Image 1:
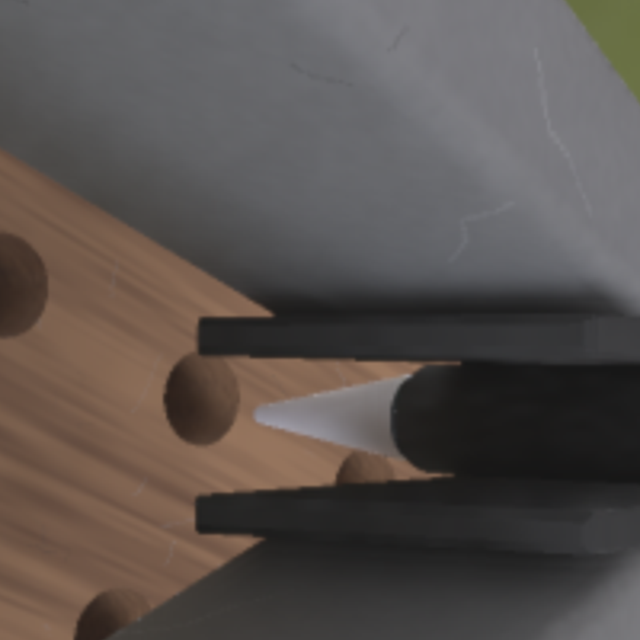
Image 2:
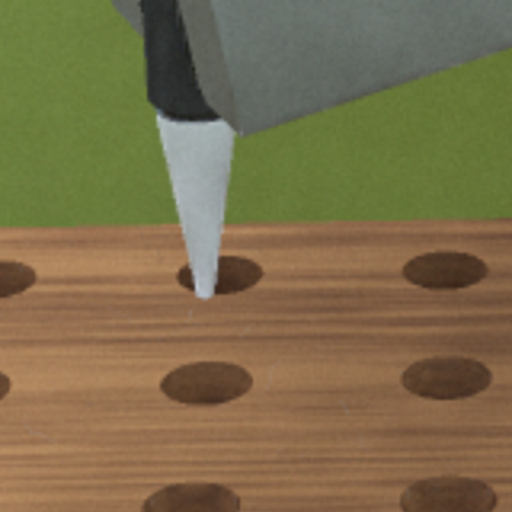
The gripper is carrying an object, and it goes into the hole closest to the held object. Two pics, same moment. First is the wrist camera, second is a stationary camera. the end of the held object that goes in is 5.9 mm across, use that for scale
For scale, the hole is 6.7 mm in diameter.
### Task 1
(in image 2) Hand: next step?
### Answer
Move the object 1 mm closer to the camera. Then slide it straight in.

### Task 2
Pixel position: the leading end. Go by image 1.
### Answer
(260, 414)

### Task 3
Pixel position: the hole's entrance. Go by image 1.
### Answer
(202, 398)

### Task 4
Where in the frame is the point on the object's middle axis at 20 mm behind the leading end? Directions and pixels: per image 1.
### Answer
(481, 420)

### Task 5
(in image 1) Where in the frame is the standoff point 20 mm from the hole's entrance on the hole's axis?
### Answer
(409, 402)

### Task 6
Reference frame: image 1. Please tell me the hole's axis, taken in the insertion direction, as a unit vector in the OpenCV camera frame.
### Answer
[-0.81, -0.01, 0.59]

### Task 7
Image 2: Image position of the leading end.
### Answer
(205, 294)

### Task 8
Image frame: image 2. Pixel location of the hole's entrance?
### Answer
(206, 383)

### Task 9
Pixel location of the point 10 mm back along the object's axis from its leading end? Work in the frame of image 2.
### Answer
(199, 170)

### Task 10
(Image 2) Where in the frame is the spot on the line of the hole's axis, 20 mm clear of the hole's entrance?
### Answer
(194, 135)

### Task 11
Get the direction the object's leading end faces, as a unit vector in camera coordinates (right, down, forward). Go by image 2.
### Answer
[-0.01, 0.92, 0.39]

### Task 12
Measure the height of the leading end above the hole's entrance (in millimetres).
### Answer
7

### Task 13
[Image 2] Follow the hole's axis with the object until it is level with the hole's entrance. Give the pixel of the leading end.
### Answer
(209, 375)

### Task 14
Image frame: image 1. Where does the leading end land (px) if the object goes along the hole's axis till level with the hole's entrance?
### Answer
(195, 412)

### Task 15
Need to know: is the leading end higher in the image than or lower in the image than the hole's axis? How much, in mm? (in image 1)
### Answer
1 mm lower

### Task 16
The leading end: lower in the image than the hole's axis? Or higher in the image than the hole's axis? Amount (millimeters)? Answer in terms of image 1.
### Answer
1 mm lower
